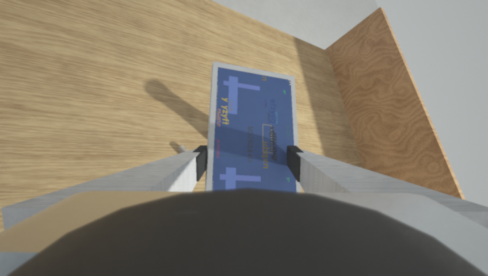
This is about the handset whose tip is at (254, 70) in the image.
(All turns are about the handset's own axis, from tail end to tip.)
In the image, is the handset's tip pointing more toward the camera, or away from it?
away
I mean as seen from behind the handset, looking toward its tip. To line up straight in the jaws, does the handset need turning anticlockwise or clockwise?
anticlockwise
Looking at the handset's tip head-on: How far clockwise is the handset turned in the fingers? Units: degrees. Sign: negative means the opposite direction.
-18
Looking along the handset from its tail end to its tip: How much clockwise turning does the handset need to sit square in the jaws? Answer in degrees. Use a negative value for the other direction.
-18
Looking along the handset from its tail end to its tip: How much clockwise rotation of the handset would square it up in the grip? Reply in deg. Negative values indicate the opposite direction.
-18
